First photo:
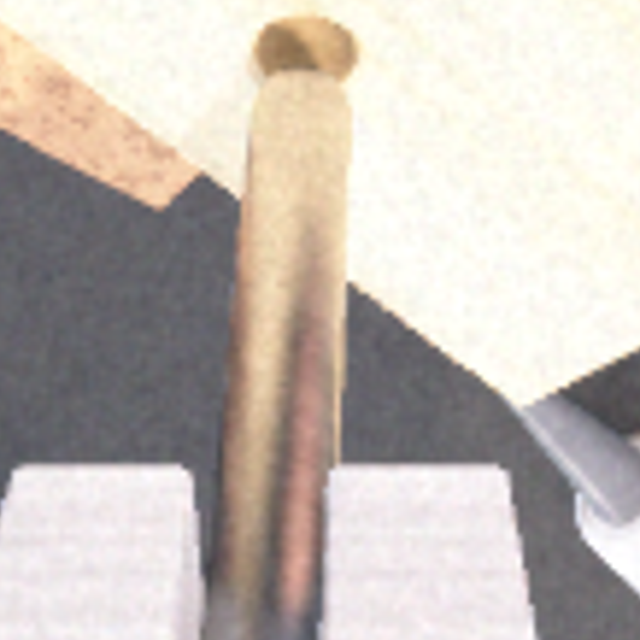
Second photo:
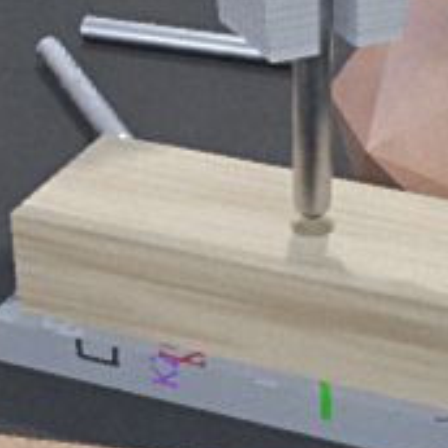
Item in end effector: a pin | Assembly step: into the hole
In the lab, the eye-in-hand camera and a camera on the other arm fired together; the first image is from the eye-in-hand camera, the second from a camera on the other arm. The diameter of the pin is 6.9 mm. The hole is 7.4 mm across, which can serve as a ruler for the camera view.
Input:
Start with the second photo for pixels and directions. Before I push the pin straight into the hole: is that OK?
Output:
Yes. It's lined up and straight, so guide it straight in.
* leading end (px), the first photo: (303, 80)
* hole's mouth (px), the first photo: (305, 59)
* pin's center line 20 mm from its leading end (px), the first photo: (286, 335)
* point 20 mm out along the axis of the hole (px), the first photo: (285, 314)
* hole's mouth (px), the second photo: (312, 225)
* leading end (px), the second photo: (312, 217)
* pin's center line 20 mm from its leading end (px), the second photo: (312, 117)
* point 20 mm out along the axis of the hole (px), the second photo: (312, 127)
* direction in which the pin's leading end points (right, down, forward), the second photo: [-0.02, 0.88, 0.47]
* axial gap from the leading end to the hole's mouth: 1.8 mm
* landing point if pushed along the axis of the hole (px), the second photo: (312, 225)
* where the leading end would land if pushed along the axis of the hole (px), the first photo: (305, 59)
